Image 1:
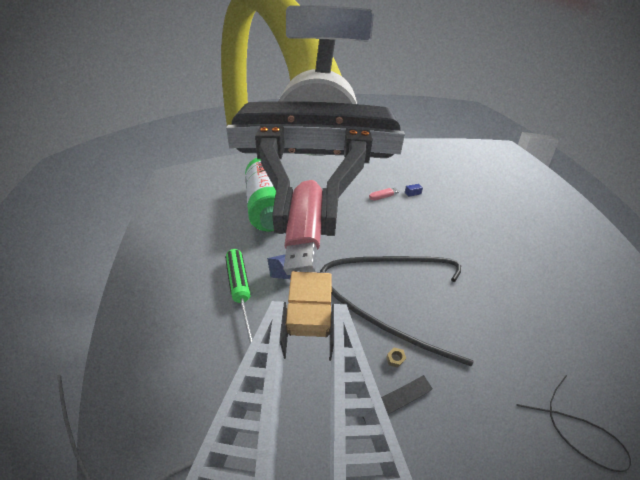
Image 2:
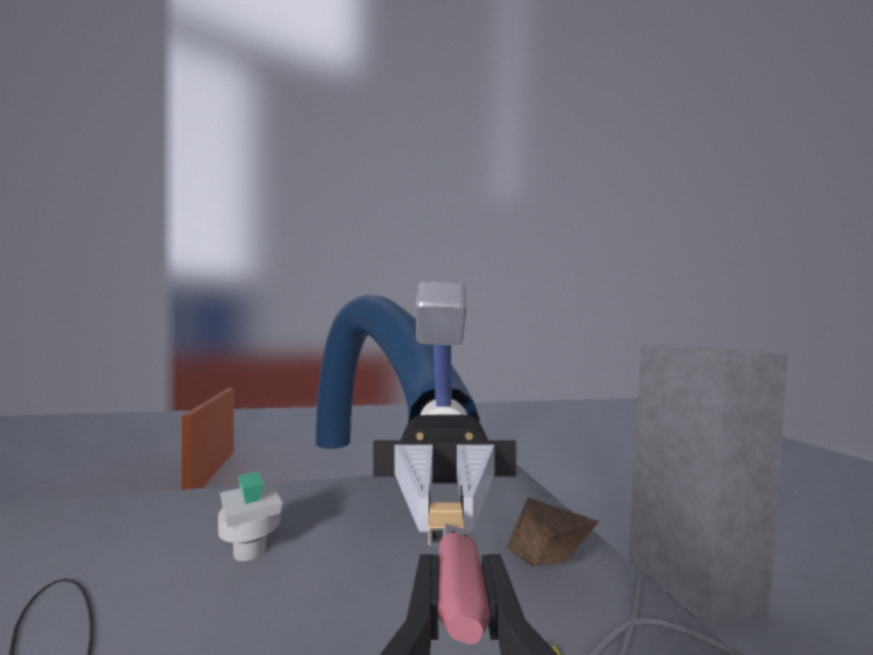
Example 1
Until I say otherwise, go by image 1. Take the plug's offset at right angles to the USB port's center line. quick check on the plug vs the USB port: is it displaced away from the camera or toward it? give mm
toward the camera, 2.1 mm
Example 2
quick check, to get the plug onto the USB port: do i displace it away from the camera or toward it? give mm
away from the camera, 2.1 mm
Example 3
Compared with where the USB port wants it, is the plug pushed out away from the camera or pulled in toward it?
Pulled in
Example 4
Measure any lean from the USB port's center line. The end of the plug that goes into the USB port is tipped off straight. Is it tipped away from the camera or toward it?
away
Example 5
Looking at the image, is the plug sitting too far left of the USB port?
Yes
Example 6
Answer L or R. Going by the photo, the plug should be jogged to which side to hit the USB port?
R
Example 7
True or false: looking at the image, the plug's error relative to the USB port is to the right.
False
